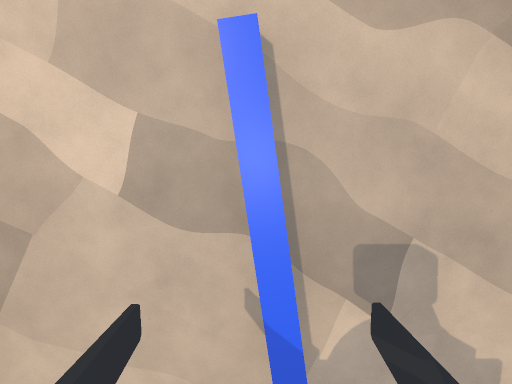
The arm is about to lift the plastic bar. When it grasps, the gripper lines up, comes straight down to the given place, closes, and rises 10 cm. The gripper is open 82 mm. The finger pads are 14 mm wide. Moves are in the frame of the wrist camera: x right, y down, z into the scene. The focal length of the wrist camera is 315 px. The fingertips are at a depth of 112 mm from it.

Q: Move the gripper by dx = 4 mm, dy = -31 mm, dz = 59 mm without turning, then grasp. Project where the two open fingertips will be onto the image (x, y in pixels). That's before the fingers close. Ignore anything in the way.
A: (188, 219) and (338, 218)

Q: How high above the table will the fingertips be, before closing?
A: 33 mm

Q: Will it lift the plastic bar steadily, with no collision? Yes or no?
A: No

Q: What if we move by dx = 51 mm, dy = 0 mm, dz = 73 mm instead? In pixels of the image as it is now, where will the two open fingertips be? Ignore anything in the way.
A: (272, 269) and (412, 268)

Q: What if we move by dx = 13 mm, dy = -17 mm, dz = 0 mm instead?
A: (178, 271) and (408, 270)

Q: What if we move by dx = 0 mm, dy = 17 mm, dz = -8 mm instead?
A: (132, 380) and (379, 378)

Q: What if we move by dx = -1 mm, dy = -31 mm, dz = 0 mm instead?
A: (136, 233) and (367, 232)

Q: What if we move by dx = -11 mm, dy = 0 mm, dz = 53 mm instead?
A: (157, 278) and (313, 277)

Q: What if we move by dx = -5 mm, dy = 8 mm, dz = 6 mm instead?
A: (132, 333) and (351, 332)
